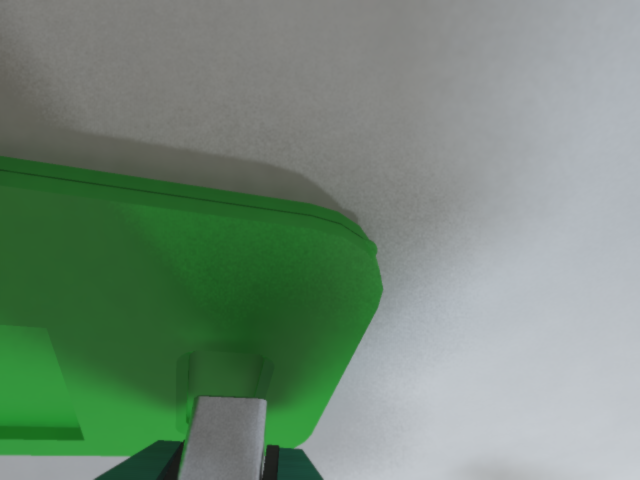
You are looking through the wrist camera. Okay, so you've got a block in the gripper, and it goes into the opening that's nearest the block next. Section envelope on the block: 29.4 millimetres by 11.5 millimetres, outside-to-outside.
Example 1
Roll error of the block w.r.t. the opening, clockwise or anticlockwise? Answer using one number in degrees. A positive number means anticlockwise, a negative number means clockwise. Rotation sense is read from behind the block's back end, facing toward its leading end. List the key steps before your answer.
Across its leading end, its midline runs from (205, 425) to (263, 427)
Matched to the opening, that would run from (205, 423) to (263, 428)
So it's rolled about 8° anticlockwise
Answer: +8

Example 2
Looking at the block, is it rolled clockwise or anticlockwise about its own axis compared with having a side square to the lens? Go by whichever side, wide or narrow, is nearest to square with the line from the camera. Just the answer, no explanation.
anticlockwise

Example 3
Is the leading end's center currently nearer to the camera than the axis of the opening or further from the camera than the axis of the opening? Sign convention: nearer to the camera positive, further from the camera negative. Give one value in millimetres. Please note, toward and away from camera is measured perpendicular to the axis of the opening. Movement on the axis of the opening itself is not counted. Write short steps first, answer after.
Leading end at (235, 426), opening at (221, 400)
Gap along the axis ≈ 8.6 mm
Pushed straight in, it lands at (238, 382)
Its miss has a component of 17.9 px nearer to the camera
Scale that way ≈ 2.42 px/mm
Offset = 17.9 / 2.42 = 7.4 mm
Answer: +7.4

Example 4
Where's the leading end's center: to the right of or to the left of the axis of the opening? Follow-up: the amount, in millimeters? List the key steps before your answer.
Leading end at (235, 426), opening at (221, 400)
Gap along the axis ≈ 8.6 mm
Pushed straight in, it lands at (238, 382)
Its miss has a component of 15.8 px to the right
Scale that way ≈ 4.93 px/mm
Offset = 15.8 / 4.93 = 3.2 mm
Answer: right, 3.2 mm

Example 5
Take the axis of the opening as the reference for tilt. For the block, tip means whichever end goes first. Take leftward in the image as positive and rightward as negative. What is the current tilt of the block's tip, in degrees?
-3°

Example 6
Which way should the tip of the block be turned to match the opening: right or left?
Left

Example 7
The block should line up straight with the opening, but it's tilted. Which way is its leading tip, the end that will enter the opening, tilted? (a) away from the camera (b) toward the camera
b

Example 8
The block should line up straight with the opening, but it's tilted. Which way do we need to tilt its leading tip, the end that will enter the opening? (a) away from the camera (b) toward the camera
a
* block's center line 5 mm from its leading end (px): (230, 456)
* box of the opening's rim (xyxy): [184, 355, 266, 433]
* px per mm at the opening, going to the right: 4.8
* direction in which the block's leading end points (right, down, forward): [0.00, -0.73, 0.68]
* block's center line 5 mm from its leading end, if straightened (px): (232, 455)
